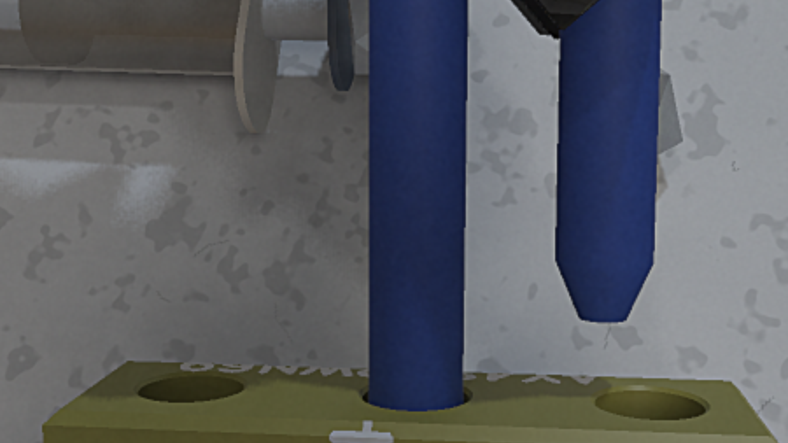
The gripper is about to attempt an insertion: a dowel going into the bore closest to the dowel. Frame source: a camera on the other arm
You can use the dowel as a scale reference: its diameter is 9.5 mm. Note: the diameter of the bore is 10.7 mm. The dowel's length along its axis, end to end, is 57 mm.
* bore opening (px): x=649, y=401
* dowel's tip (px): x=602, y=318
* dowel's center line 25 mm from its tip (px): x=609, y=59
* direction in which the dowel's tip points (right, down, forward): [-0.01, 1.00, 0.10]
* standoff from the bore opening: 8.1 mm
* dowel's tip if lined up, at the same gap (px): x=652, y=320
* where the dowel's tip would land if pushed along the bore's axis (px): x=600, y=399
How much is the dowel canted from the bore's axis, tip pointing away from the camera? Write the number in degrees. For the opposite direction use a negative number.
-2
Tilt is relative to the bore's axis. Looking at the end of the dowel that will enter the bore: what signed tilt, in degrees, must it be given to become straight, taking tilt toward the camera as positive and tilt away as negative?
-2°
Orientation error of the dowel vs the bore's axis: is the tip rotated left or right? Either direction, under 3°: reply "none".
none
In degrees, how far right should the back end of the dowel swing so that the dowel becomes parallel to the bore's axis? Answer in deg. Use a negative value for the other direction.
0
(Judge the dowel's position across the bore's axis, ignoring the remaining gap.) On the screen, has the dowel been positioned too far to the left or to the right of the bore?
It has been positioned too far to the left.
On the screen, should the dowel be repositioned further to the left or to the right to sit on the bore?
It should be repositioned further to the right.
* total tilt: 2°
